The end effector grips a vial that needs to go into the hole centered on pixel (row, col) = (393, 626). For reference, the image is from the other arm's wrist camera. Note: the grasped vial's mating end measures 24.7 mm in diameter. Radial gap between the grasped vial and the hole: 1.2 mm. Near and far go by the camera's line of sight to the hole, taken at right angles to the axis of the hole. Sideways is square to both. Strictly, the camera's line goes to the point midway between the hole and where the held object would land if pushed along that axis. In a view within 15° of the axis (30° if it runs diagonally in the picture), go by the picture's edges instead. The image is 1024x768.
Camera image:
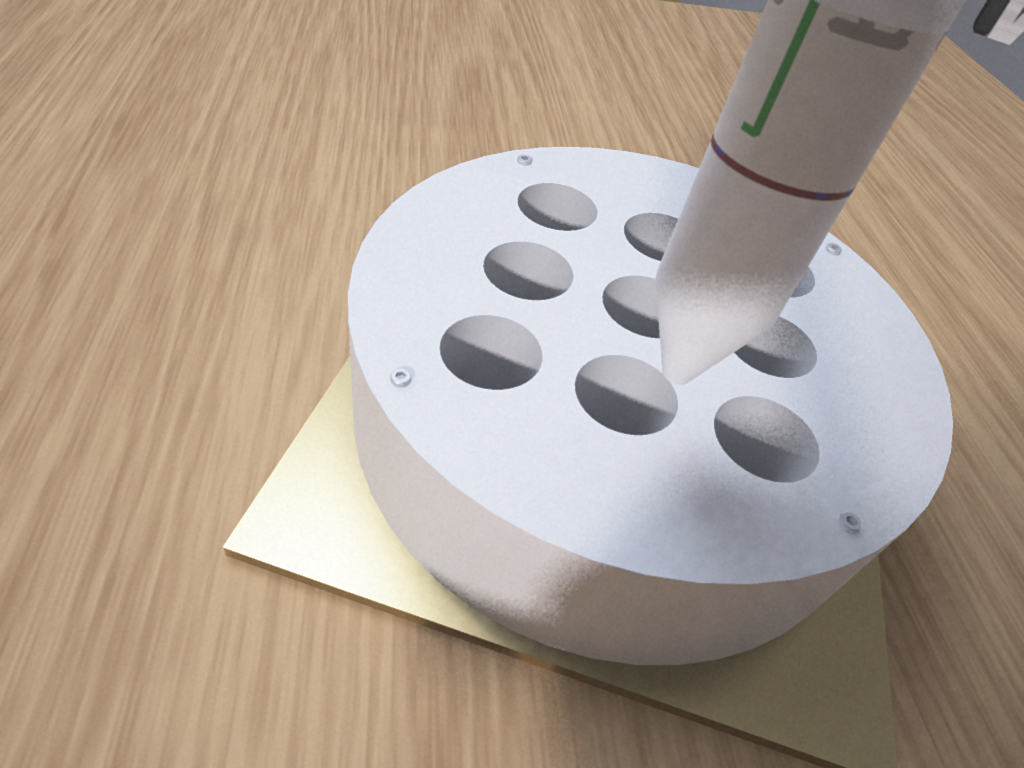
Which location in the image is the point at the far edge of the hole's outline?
[641, 360]
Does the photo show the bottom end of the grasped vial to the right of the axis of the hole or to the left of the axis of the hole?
right
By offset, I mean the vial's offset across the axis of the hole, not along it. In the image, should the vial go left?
Yes
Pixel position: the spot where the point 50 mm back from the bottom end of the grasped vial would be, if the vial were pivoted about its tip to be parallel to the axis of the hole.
[773, 170]
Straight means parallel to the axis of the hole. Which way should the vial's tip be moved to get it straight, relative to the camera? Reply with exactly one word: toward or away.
away
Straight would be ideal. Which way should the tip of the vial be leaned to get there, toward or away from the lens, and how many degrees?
Away from the lens, 5°
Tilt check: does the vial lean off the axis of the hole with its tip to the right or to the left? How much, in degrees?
left, 1°
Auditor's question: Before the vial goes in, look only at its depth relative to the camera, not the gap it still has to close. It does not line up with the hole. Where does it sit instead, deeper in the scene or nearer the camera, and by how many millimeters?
Nearer the camera, 11.4 mm
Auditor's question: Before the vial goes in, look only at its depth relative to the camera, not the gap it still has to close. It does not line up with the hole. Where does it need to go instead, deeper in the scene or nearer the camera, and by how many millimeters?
Deeper in the scene, 11.4 mm
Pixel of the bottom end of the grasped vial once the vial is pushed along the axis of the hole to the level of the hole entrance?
[645, 437]
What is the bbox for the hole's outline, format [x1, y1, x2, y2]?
[574, 354, 678, 435]
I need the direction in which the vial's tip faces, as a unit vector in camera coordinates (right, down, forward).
[-0.19, 0.71, 0.68]
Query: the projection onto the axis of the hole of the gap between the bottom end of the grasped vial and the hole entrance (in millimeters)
22.9 mm
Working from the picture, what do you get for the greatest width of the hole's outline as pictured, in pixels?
107 px
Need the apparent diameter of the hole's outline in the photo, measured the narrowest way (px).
75 px
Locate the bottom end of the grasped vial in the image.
[676, 374]
